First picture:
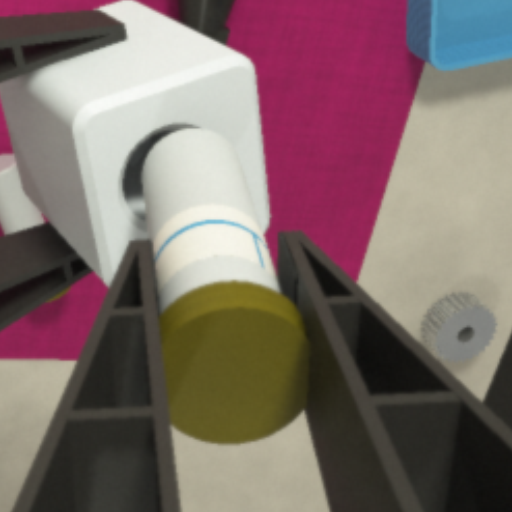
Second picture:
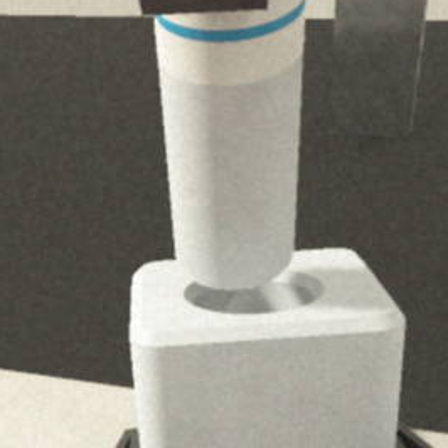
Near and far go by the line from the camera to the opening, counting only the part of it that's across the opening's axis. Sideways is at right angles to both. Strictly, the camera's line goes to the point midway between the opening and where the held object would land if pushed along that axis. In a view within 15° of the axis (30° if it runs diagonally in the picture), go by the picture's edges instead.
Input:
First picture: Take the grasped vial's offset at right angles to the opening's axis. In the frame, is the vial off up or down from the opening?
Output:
up
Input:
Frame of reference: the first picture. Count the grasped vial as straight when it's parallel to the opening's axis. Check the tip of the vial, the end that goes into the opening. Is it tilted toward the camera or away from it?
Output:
Away from it
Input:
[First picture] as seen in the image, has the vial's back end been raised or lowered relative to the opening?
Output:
it's been lowered.
